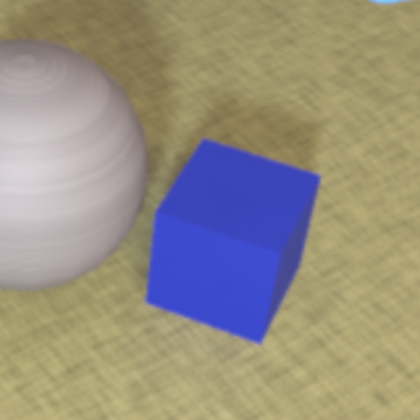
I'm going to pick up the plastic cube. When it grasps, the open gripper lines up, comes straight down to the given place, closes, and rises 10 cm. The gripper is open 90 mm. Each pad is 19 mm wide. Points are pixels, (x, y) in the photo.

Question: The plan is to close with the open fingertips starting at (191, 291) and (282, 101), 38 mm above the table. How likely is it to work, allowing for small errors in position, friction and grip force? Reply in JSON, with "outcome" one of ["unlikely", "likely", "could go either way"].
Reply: {"outcome": "could go either way"}
